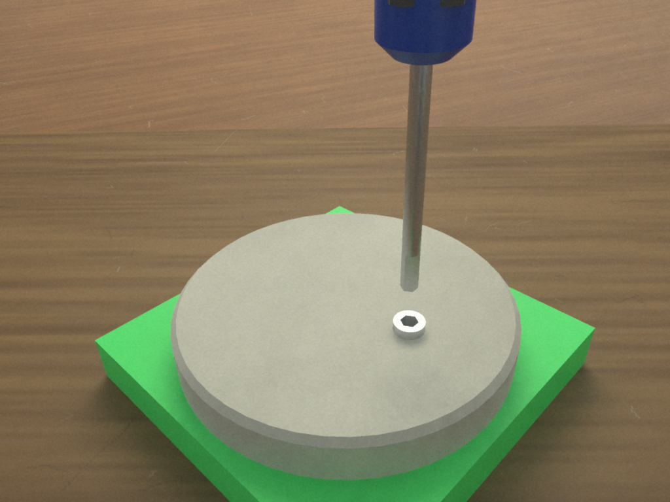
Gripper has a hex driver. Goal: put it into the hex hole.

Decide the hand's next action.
Shift the hex driver 0.6 mm to the right and 1.3 mm away from the viewer. Then guide it straight in.
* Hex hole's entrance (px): (409, 321)
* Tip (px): (409, 287)
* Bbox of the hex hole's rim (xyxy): [400, 315, 418, 327]
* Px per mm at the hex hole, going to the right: 4.3
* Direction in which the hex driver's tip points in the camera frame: [0.03, 0.81, 0.59]
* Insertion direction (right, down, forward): [0.02, 0.82, 0.57]

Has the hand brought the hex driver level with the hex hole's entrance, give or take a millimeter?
No
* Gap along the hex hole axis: 11.2 mm
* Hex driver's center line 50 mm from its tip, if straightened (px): (423, 65)
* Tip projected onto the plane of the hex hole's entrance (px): (406, 324)
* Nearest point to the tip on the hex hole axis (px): (411, 284)
